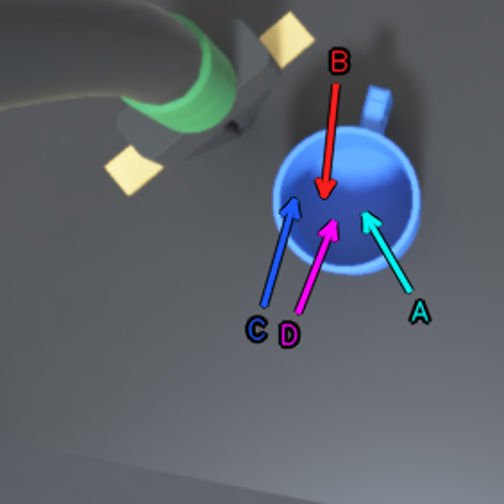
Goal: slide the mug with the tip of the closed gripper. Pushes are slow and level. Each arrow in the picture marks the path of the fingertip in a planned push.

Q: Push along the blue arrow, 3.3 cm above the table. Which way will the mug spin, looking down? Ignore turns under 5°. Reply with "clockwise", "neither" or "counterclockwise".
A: clockwise
